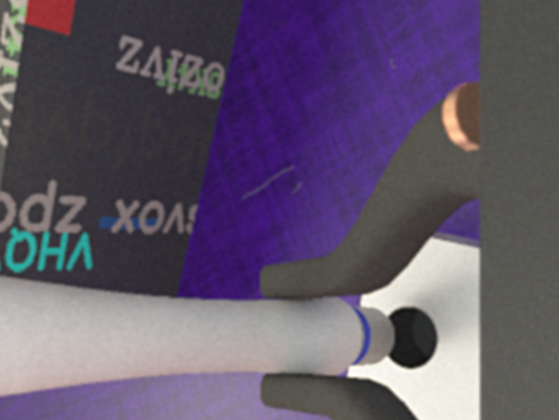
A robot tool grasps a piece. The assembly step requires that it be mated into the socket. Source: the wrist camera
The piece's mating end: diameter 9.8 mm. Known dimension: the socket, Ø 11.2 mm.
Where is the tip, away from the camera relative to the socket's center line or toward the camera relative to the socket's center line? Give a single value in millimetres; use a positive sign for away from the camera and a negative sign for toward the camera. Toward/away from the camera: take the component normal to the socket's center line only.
3.0
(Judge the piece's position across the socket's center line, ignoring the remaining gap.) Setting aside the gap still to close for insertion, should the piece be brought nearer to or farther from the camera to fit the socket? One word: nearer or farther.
nearer
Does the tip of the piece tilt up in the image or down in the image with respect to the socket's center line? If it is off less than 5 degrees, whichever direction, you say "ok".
down
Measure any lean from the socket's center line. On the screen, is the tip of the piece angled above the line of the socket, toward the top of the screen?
No
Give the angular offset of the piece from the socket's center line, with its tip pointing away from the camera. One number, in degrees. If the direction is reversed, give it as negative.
-1
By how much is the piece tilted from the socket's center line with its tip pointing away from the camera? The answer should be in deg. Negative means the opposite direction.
-1
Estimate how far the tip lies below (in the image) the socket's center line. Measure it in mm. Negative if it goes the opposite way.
-1.6
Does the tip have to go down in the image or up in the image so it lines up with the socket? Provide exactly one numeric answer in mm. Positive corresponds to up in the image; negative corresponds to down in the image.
-1.6
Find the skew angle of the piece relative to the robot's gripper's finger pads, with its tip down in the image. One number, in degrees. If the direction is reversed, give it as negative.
0
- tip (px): x=372, y=336
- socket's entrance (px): x=408, y=337
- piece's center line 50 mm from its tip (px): x=138, y=336
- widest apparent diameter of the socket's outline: 64 px
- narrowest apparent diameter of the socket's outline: 56 px
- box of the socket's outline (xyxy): [381, 306, 438, 369]
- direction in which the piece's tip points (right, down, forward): [0.59, 0.00, 0.81]
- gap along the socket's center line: 7.0 mm
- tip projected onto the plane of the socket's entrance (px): x=392, y=332
